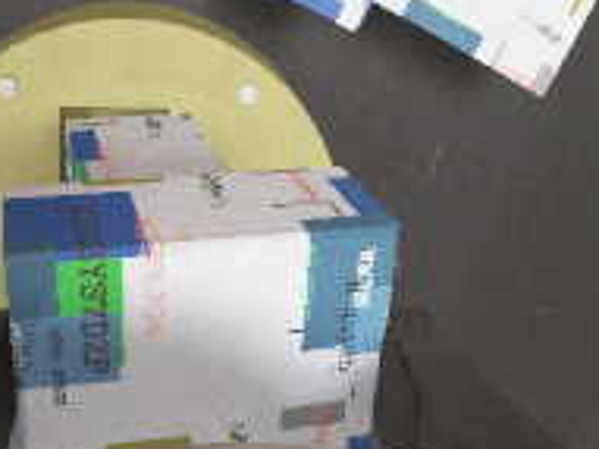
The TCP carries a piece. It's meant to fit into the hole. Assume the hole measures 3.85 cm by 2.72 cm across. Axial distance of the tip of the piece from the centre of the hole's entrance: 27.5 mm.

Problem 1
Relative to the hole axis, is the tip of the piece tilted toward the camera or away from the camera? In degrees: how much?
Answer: 0°

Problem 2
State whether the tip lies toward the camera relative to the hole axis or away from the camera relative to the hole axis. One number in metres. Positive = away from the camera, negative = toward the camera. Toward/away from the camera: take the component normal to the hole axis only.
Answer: -0.0066

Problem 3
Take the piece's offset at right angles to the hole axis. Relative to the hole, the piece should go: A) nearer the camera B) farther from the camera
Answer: B

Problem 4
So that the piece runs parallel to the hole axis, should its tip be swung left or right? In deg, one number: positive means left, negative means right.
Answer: -8

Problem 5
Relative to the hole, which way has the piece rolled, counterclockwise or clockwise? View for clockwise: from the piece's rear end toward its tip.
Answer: Counterclockwise

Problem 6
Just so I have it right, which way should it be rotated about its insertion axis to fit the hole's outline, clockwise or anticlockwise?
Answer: Clockwise

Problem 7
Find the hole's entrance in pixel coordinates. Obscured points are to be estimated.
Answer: (112, 180)

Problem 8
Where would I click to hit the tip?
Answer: (128, 196)

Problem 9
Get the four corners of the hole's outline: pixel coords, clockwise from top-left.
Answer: (59, 106), (169, 109), (162, 249), (59, 247)

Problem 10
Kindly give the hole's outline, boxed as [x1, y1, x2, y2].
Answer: [59, 106, 169, 249]

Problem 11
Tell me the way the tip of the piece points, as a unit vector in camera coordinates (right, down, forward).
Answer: [-0.20, -0.36, 0.91]

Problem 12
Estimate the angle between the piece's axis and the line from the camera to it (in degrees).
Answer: 24°

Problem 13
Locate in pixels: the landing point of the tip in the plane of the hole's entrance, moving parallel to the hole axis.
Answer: (129, 156)

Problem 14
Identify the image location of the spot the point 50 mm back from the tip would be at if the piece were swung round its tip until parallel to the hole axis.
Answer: (127, 304)
